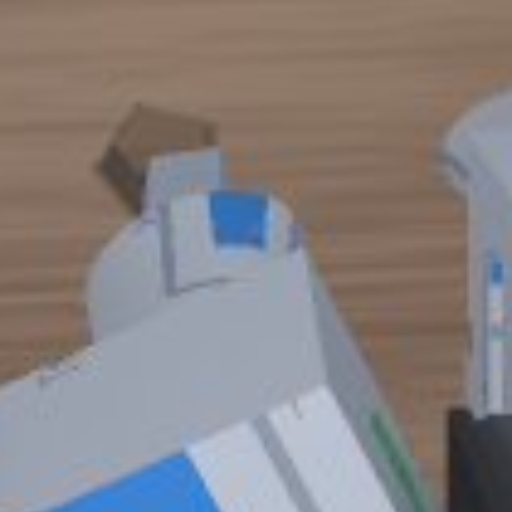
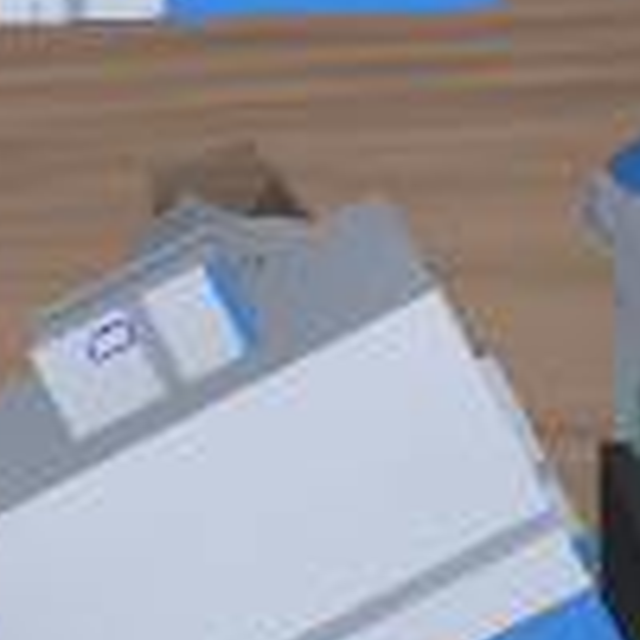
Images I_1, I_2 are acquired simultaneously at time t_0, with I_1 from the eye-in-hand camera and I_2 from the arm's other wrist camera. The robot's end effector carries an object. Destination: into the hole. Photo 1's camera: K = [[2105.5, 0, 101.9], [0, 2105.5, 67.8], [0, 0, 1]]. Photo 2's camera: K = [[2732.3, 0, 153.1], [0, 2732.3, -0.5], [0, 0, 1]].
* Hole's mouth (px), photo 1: [162, 167]
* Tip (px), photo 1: [190, 192]
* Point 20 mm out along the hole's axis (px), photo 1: [171, 235]
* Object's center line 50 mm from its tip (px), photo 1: [203, 470]
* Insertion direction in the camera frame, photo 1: [-0.01, -0.24, 0.97]
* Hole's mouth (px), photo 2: [224, 223]
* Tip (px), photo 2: [196, 259]
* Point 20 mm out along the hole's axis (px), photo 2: [236, 319]
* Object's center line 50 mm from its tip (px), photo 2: [257, 499]
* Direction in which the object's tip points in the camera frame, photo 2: [-0.05, -0.15, 0.99]
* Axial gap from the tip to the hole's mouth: 7.9 mm
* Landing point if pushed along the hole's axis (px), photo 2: [193, 223]
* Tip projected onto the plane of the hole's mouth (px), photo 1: [186, 167]
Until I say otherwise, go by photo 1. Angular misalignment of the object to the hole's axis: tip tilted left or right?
Right
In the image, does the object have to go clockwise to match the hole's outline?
Yes.
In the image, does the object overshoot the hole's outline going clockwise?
No.
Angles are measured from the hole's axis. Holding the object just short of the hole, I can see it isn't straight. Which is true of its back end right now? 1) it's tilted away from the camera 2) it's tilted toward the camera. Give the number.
1
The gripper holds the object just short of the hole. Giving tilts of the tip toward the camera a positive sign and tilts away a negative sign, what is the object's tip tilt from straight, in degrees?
+4.4°
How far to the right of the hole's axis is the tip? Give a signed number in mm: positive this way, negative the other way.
2.2
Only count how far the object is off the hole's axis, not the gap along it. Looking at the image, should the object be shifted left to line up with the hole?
Yes
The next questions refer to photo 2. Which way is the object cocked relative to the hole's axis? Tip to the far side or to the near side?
Far side
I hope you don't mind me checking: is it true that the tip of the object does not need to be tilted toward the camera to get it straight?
No
